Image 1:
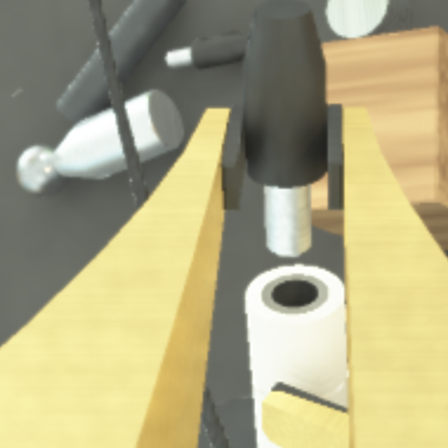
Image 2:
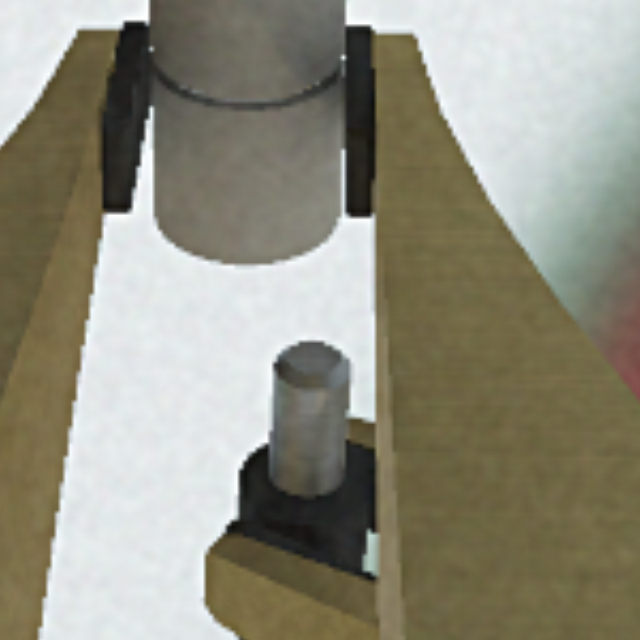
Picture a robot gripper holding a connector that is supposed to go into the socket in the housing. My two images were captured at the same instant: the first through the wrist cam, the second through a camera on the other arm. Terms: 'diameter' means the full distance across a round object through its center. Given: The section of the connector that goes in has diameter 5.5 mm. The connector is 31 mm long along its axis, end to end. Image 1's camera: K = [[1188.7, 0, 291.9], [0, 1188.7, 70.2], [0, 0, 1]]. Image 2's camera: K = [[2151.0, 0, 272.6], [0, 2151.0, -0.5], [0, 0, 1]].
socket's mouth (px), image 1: (295, 293)
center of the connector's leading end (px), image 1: (289, 248)
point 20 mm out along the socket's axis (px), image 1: (286, 158)
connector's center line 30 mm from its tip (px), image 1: (283, 17)
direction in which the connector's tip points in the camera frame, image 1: [0.02, 0.92, 0.40]
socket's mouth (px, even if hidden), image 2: (247, 211)
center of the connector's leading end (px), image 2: (313, 356)
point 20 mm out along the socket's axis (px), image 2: (246, 439)
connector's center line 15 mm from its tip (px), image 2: (302, 522)
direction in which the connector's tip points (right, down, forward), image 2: [0.05, -0.88, -0.47]
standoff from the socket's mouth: 10.4 mm
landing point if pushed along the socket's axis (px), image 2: (316, 233)
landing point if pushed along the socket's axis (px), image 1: (293, 319)
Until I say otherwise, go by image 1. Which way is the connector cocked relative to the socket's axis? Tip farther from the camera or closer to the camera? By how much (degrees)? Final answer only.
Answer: closer, 1.4 degrees
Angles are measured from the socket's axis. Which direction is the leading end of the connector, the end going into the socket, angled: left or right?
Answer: left
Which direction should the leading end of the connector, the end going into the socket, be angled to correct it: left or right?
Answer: right
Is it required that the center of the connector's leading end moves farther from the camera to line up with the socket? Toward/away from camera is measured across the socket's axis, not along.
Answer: yes
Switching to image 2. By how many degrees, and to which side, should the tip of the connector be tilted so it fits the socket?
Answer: 2.1° to the left
